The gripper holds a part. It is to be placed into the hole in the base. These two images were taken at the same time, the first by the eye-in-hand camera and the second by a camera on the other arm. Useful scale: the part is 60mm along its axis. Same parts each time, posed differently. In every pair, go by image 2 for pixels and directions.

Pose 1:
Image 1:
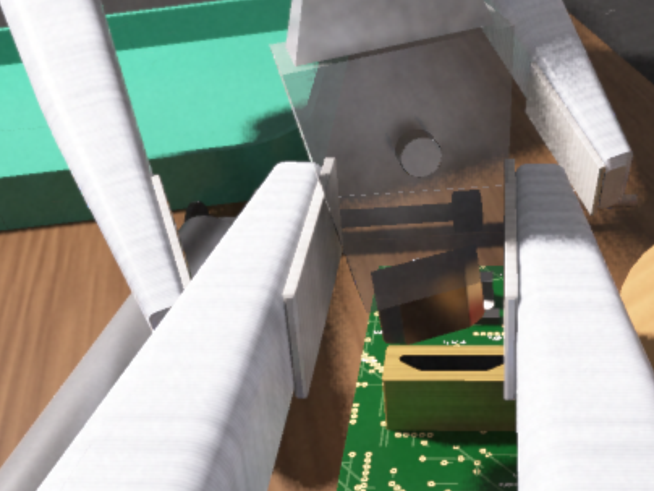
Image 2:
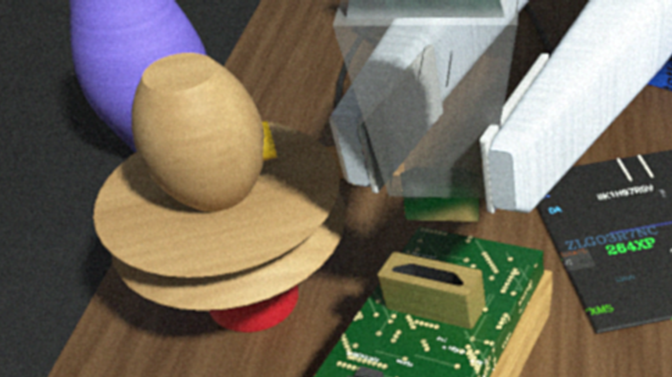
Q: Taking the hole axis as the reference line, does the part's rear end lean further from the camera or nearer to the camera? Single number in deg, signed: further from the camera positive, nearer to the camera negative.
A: -5.1
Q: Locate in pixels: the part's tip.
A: (442, 217)
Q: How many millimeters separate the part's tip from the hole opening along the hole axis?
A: 11 mm

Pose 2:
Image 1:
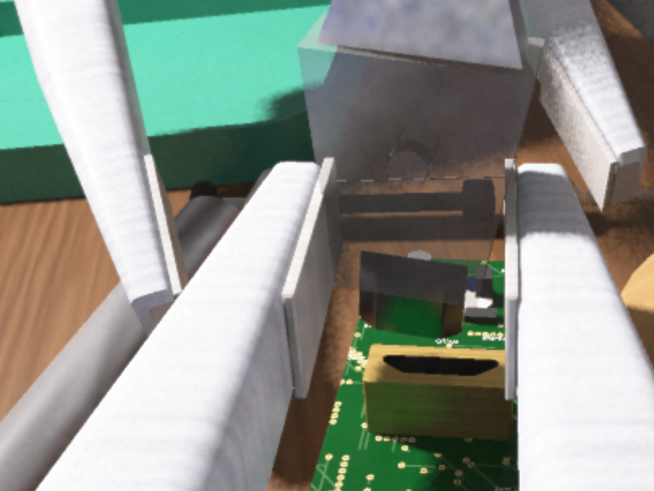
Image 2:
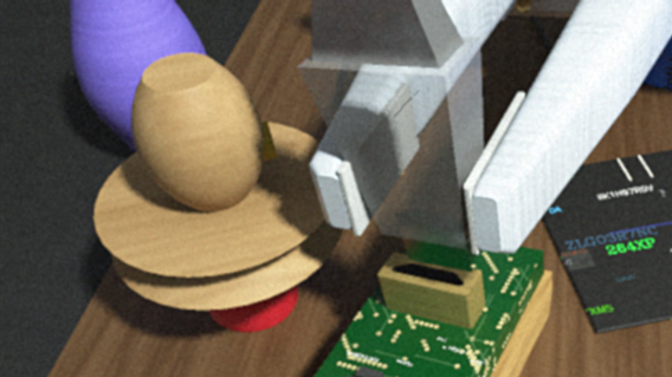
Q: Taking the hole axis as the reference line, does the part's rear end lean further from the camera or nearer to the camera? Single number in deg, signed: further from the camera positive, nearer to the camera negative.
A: +2.3
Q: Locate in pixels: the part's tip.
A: (442, 263)
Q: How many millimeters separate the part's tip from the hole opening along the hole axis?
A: 5 mm
